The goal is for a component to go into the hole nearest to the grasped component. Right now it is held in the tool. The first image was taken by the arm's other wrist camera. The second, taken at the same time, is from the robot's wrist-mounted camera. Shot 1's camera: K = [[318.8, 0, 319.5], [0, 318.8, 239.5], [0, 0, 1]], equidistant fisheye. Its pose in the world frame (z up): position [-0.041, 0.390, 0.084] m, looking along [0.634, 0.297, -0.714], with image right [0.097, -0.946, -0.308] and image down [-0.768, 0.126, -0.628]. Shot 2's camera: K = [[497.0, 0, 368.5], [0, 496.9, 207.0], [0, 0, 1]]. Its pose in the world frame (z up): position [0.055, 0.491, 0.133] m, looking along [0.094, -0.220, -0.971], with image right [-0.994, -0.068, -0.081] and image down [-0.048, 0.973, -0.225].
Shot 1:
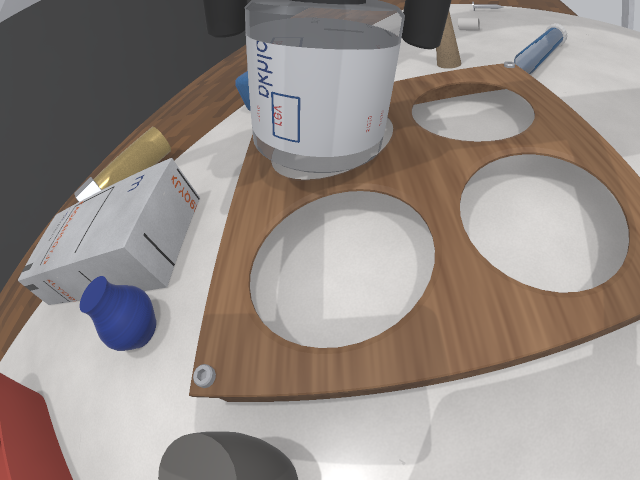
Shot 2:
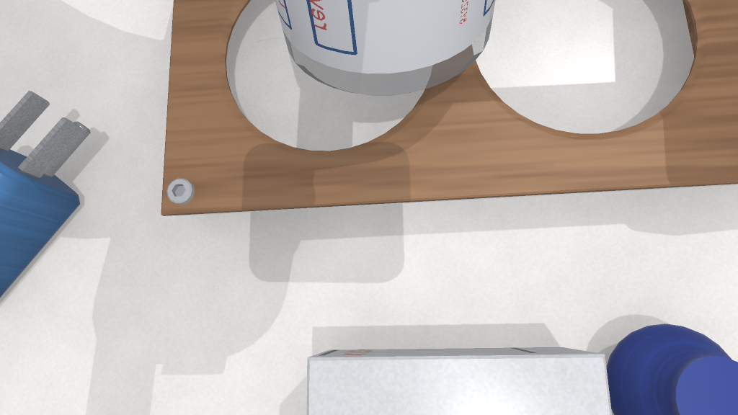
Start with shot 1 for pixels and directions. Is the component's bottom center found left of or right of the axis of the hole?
Left
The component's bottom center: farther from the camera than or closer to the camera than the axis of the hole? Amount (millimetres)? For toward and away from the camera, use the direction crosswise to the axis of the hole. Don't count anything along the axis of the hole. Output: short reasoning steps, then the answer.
Shot 1: bottom at [317, 137], hole at [329, 136]
Shot 2: bottom at [387, 30], hole at [327, 48]
Let g be the gap along the axis, d the offset away from shot 1's camera, and s the offset to the right in shot 1
s ≈ -4.7 mm
In shot 1 it looks 0.8 mm out along the axis: 0.88 g + 0.48 d + 0.01 s = 0.8
In shot 2 it looks 15.3 mm across the axis (right is positive): -1.0 d + 0.09 s = 15.3
Solving: g = 9.5 mm, d = -15.7 mm
Final answer: Closer, 15.7 mm
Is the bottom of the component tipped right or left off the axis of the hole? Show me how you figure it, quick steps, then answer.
Bottom at [317, 137]
50 mm back along its center line: [325, 8]
If it were straight, that would be at [268, 16]
The difference has a component of 55.2 px right
At about 3.18 px/mm, that's 55.2 / 3.18 = 17.4 mm
Its tail end leans asin(17.4 / 50) = 20° that way, so its bottom points left
Final answer: Left
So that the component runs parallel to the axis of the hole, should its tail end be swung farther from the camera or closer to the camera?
Farther
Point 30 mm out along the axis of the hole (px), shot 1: [306, 75]
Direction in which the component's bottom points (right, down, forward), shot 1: [-0.05, 0.65, 0.76]
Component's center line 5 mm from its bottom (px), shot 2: [386, 12]
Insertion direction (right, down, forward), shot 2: [0.08, 0.22, 0.97]
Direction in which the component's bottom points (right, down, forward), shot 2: [0.07, 0.56, 0.83]
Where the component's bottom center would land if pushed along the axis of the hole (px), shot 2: [388, 51]
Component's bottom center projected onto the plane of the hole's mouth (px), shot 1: [325, 157]
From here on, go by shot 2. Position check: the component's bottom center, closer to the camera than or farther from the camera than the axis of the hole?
Closer
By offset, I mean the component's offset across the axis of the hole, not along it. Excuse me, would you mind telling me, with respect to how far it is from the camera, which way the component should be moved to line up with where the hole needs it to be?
Farther from the camera
